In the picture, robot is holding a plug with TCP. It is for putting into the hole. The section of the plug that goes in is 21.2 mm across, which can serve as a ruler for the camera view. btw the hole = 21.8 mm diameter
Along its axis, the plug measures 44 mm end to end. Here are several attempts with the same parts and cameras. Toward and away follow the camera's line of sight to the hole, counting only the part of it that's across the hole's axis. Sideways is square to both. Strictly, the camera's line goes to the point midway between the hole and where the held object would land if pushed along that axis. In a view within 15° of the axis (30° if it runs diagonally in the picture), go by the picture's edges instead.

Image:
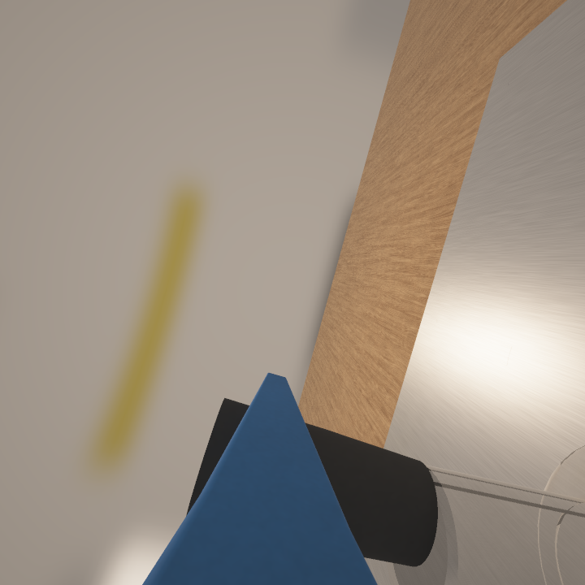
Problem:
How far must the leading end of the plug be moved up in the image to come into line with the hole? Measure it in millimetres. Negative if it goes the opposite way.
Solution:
-5
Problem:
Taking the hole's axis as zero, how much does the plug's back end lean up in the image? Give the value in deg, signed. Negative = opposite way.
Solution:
+3
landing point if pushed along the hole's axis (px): x=415, y=509

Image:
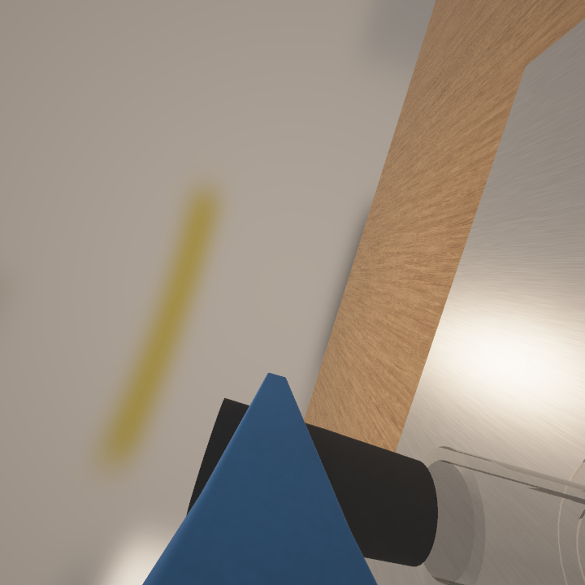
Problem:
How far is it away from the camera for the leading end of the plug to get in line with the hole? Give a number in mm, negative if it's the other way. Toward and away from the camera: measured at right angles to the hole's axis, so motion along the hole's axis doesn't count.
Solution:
0
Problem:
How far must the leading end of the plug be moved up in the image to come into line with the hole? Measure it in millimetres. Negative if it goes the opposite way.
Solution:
0
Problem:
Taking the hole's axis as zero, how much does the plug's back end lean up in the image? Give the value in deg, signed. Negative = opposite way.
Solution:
0
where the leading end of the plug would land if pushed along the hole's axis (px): x=440, y=516

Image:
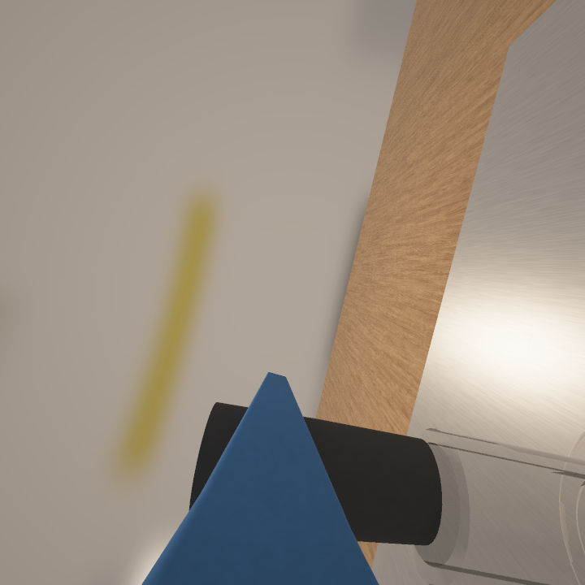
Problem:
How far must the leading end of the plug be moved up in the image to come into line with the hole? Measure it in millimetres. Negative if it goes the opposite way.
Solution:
-2
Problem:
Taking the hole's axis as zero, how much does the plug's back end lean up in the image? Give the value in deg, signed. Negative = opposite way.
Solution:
-3
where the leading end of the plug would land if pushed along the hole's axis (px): x=430, y=490

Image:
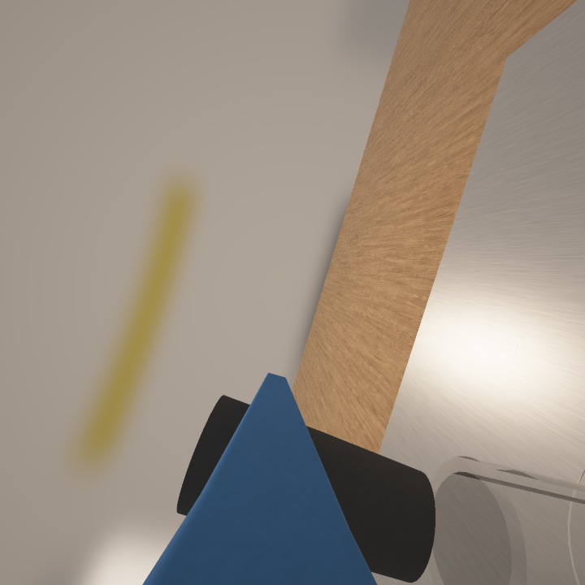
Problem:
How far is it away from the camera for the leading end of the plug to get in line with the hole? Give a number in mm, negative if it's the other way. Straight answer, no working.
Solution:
-5
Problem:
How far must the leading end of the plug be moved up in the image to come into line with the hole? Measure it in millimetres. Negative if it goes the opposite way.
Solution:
-1
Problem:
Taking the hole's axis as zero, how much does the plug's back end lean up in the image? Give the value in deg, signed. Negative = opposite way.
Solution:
+6
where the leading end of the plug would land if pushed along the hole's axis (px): x=446, y=529

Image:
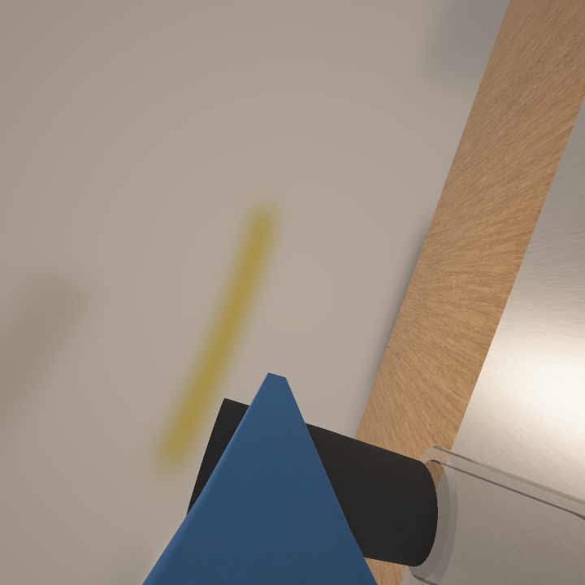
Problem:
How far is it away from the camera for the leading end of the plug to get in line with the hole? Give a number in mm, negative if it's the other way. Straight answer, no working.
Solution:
0
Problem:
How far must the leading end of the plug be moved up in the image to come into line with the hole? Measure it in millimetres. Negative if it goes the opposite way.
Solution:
0
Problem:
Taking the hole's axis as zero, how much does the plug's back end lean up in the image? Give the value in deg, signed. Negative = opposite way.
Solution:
-6
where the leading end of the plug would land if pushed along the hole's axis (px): x=424, y=514

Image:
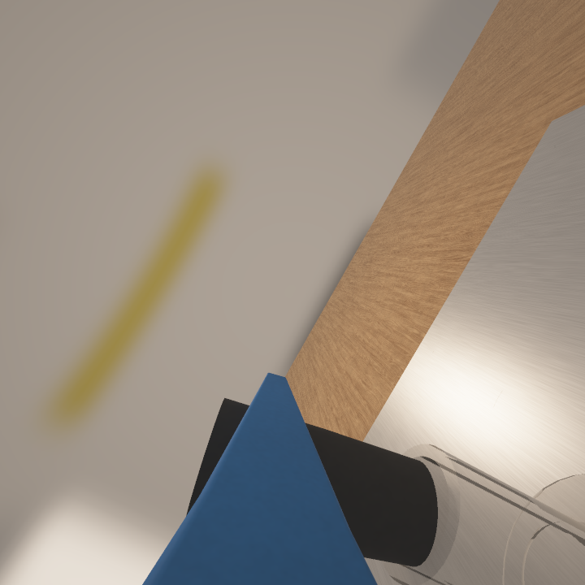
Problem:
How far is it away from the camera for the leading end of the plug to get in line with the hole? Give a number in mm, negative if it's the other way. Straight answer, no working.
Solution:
+4
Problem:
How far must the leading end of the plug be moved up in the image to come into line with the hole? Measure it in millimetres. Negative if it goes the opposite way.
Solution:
0
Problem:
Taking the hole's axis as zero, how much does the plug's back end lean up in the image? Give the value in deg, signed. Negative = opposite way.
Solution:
-11
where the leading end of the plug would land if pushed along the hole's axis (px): x=422, y=514

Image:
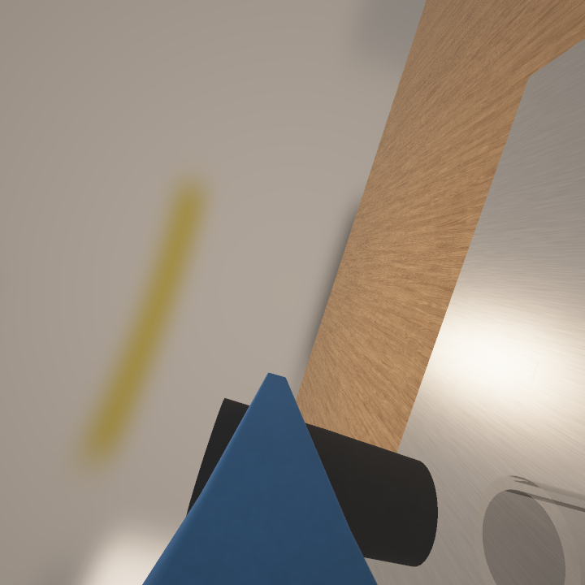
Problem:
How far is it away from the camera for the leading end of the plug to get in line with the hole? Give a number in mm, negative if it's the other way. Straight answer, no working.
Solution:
+1
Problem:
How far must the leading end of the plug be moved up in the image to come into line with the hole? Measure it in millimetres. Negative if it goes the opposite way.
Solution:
-2
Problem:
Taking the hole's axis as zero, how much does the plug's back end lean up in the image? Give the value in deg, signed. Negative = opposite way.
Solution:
+1
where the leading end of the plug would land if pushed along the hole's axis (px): x=522, y=537

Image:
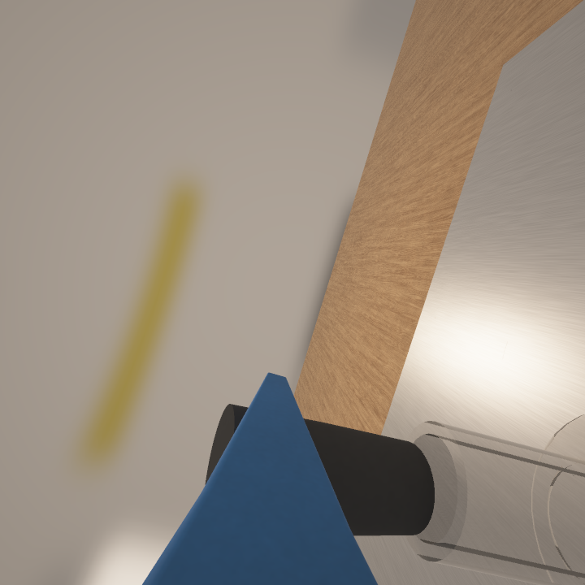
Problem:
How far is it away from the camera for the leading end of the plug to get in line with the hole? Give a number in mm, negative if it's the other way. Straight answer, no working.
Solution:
-3
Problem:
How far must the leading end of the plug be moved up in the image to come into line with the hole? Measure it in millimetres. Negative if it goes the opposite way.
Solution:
+1
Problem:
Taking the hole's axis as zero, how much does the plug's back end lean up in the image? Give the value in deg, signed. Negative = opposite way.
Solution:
-5
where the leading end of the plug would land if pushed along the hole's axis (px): x=418, y=488
